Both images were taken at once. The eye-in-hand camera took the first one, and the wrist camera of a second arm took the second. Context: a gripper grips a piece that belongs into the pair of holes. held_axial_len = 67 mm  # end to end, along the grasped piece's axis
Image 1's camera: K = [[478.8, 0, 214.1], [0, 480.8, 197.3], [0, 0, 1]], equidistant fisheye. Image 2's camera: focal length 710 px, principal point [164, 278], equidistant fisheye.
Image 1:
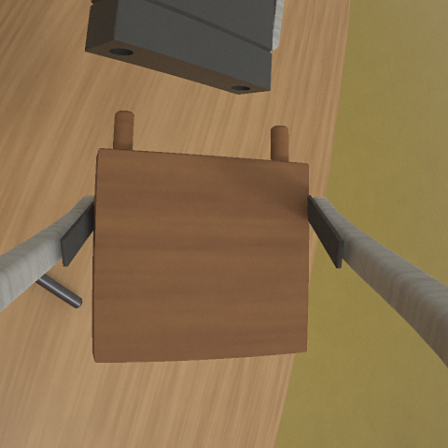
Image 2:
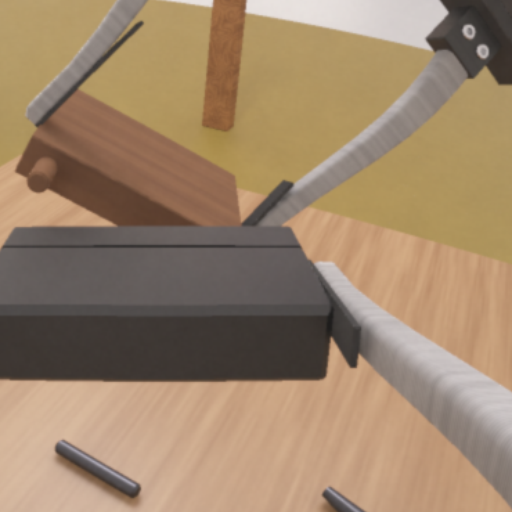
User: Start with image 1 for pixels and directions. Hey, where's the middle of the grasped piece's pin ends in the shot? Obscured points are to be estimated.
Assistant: [205, 119]

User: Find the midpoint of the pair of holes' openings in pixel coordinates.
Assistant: [187, 71]

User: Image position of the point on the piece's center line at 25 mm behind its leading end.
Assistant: [204, 206]

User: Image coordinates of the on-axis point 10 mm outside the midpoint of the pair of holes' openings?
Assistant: [185, 105]

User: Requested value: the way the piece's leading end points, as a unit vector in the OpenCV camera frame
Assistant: [0.01, -0.99, 0.11]

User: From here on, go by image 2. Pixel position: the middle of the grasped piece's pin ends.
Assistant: [125, 229]

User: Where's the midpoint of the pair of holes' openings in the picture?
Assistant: [152, 257]

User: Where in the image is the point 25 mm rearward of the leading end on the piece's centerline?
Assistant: [134, 191]

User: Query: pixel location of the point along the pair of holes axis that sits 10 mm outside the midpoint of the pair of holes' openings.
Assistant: [152, 242]

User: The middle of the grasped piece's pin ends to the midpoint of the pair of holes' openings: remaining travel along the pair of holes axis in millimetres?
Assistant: 13.1 mm

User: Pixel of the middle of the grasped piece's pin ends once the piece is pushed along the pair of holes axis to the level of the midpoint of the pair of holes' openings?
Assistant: [122, 248]

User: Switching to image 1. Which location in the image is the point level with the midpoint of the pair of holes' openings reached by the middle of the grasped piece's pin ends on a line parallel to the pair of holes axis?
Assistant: [208, 75]

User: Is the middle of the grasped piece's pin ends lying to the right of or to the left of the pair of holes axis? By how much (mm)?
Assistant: 6.1 mm right

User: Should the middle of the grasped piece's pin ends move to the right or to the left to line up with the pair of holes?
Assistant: Left

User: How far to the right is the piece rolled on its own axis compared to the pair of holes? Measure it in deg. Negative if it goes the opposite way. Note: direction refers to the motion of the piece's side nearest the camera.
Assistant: -30

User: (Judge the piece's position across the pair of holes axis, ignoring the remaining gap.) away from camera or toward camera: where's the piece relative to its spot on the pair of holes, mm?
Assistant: away from camera, 2.9 mm

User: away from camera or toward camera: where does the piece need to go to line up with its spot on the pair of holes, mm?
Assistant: toward camera, 2.9 mm

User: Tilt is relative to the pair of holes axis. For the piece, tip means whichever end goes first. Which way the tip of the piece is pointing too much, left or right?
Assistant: It points too much to the left.

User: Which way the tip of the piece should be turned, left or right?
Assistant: It should be turned to the right.

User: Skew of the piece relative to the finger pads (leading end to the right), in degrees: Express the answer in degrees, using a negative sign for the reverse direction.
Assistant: 1

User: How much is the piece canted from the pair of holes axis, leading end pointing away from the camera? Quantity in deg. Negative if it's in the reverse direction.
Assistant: 6

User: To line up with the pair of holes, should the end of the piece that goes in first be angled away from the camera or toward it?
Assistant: toward

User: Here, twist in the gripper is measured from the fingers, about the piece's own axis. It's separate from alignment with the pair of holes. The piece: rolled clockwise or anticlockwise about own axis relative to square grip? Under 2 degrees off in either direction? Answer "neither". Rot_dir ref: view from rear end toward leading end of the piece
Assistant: Clockwise
